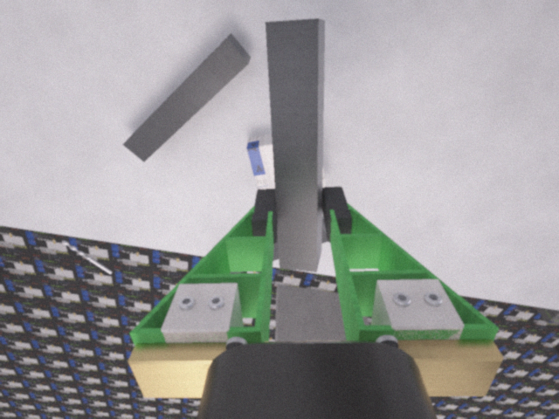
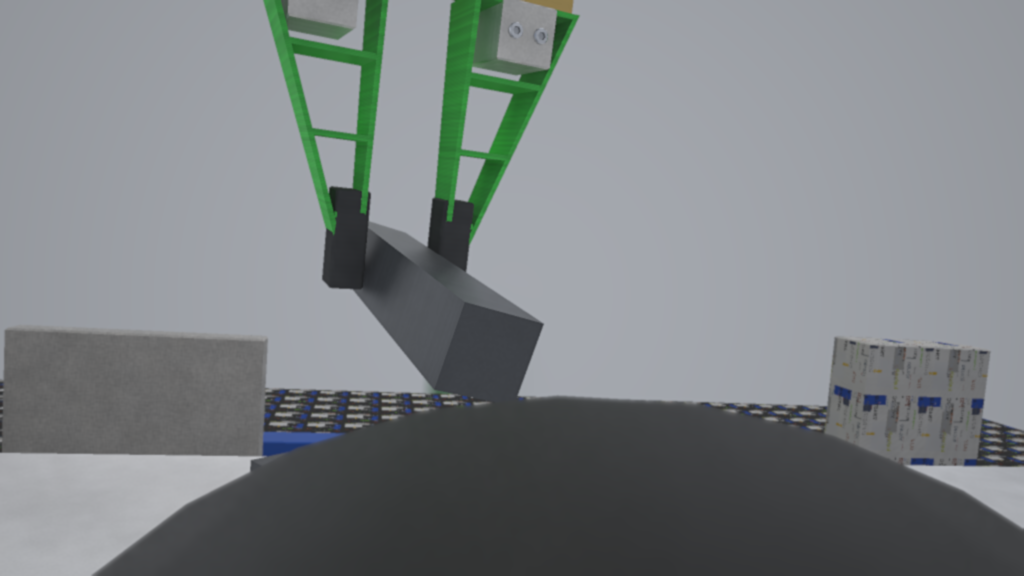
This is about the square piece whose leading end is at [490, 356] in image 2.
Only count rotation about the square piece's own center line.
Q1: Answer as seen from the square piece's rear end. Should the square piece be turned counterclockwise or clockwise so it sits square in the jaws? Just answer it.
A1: Clockwise

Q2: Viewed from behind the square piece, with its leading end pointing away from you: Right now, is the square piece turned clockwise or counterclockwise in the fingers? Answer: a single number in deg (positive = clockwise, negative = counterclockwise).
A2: -12

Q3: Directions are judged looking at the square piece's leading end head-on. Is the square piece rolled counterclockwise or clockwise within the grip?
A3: Clockwise

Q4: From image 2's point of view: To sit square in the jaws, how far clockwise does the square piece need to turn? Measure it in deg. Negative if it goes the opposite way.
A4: -12
